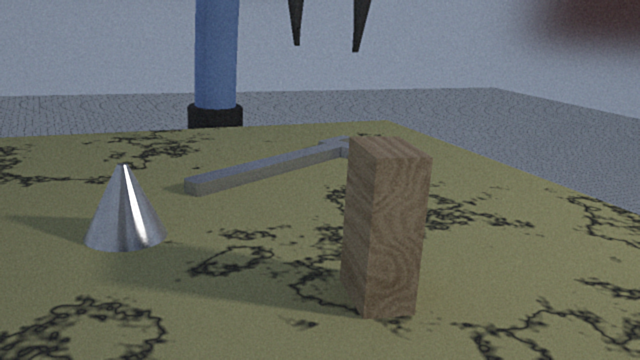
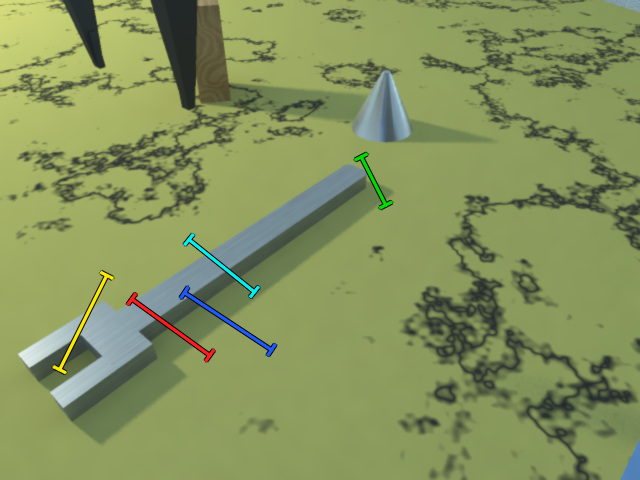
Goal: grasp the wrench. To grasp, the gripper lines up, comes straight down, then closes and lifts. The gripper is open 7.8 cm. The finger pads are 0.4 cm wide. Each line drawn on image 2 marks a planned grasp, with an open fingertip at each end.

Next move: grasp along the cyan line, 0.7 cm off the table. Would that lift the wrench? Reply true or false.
true
